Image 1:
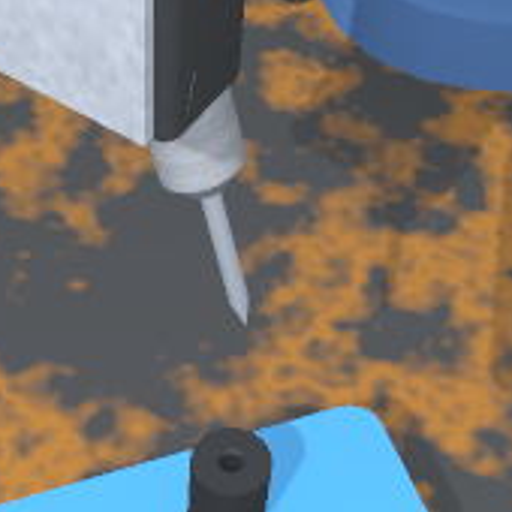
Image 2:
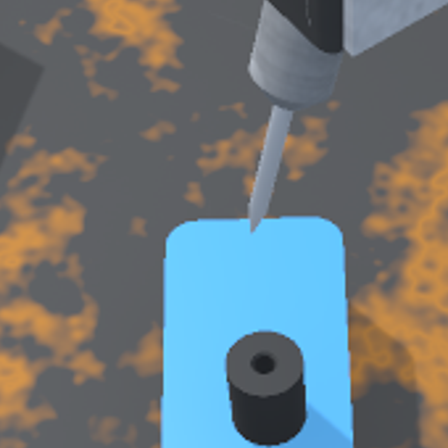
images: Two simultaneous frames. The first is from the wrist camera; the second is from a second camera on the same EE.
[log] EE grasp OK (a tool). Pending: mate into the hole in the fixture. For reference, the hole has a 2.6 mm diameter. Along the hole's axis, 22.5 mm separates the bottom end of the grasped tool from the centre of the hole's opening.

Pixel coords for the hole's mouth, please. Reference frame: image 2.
(264, 363)
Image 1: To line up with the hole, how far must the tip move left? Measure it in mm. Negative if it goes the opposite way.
+0.1
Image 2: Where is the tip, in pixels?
(251, 232)
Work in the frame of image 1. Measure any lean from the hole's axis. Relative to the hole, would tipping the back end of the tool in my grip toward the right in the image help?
Yes
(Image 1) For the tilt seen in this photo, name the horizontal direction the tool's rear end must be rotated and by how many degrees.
Right, 17.6°
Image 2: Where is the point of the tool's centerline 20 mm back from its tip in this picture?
(297, 53)
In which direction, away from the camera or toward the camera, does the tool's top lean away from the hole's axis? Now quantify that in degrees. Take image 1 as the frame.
Away, 9.8°
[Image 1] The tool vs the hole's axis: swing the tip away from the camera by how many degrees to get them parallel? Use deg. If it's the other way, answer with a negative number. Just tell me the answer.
+9.8
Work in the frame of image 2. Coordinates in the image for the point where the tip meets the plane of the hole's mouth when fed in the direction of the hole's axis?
(264, 363)
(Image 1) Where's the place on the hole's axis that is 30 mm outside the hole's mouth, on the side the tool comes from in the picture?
(250, 268)
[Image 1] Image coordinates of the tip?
(245, 323)
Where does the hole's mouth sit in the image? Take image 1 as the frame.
(231, 461)
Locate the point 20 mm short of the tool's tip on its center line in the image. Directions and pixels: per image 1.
(195, 139)
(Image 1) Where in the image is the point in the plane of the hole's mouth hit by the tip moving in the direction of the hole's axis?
(231, 461)
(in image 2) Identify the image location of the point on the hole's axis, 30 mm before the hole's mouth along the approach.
(247, 179)
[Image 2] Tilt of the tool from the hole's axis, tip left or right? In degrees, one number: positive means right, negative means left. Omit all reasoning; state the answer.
-16.8
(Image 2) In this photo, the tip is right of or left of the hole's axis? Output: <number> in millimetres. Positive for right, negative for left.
0.0
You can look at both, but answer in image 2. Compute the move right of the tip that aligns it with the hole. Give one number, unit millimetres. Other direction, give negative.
0.0
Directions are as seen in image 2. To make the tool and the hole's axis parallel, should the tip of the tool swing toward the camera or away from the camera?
Away
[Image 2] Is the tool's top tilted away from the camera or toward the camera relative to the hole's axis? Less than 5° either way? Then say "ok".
Away
